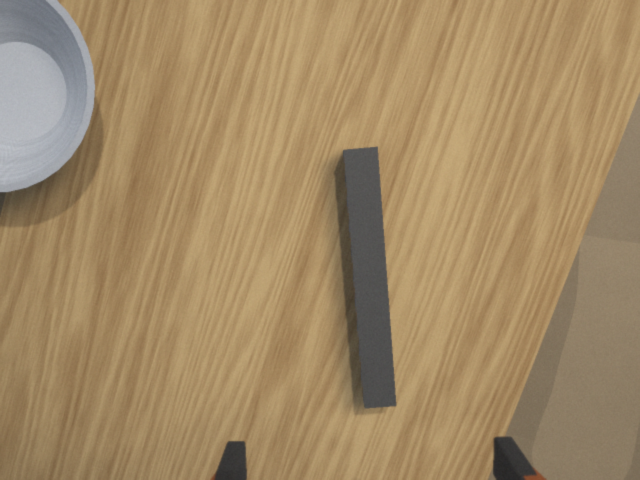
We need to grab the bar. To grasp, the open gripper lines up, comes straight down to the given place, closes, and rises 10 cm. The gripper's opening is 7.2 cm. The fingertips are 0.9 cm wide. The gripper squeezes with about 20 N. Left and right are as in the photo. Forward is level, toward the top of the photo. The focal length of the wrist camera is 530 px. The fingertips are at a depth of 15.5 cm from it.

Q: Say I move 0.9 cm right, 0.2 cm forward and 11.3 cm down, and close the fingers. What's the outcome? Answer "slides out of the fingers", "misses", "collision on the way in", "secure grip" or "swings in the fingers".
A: misses

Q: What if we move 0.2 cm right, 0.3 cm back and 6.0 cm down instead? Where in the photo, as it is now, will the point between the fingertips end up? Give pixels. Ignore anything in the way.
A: (362, 385)

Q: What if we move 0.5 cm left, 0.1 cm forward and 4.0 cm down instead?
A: (347, 396)

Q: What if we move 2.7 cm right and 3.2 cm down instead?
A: (437, 409)

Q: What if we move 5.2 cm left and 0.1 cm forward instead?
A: (191, 453)

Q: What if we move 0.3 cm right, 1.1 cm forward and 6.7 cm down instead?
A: (363, 345)

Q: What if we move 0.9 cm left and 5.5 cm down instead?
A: (336, 383)
